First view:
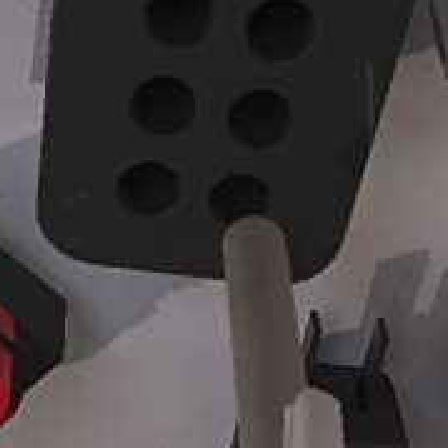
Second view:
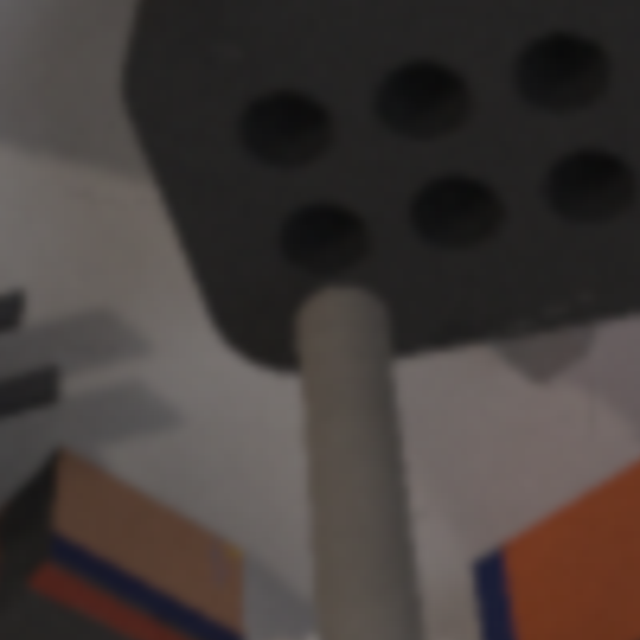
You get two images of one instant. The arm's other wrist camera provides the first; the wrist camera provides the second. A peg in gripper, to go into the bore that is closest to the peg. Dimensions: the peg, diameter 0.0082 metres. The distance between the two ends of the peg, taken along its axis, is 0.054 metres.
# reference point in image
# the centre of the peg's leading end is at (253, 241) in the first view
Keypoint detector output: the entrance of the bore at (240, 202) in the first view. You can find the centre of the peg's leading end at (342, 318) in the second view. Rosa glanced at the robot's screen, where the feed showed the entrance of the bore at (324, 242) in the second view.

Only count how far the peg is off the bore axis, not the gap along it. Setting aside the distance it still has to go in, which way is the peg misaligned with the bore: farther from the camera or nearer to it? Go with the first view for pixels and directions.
Nearer
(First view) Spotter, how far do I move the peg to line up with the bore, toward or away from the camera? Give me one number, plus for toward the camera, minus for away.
-1.6 mm
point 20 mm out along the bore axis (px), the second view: (317, 374)
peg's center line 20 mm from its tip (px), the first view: (263, 324)
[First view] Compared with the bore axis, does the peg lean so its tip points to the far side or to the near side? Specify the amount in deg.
far side, 5 deg
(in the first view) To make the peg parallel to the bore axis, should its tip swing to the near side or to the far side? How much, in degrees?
near side, 5 deg
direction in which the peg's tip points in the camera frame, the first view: [-0.02, -0.63, 0.77]
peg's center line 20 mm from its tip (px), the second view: (355, 456)
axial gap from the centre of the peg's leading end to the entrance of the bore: 11.6 mm
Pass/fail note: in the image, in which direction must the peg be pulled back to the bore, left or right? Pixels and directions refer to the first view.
Left
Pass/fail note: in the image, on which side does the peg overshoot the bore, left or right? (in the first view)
Right
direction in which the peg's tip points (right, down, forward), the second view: [-0.01, -0.72, 0.69]
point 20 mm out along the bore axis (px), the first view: (249, 290)
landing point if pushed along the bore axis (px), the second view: (345, 244)
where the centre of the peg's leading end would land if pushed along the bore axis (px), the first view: (248, 191)
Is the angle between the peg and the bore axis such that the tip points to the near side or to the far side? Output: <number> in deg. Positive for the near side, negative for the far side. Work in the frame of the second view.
-3
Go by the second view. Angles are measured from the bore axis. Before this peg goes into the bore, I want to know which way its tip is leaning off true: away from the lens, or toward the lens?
Away from the lens
